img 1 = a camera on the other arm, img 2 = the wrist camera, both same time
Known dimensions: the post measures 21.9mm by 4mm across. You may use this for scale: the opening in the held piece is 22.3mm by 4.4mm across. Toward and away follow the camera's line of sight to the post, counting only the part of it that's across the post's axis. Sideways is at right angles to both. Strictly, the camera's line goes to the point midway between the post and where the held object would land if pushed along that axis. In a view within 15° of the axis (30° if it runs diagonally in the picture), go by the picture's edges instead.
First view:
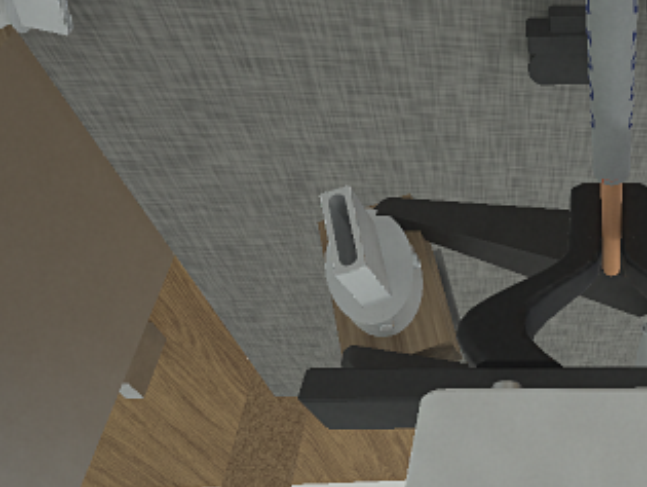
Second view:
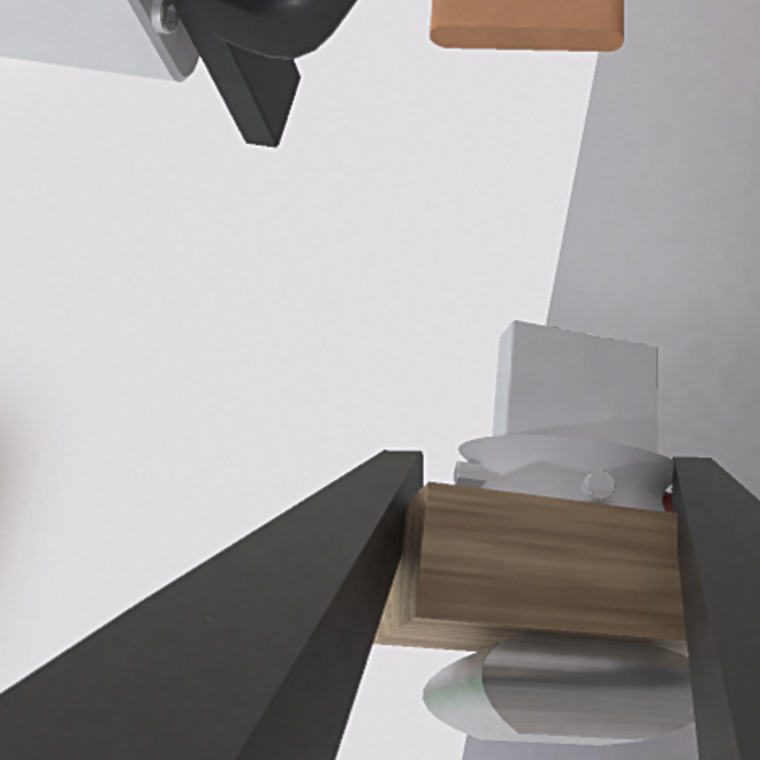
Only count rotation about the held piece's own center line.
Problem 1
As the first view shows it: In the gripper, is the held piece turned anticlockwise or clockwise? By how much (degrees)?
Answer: anticlockwise, 21°

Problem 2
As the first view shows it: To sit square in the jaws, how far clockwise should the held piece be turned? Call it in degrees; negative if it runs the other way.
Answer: 21

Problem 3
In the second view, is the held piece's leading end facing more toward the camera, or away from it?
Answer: away

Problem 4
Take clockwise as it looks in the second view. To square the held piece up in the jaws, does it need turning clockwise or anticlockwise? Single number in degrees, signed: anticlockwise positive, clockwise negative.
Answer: 21
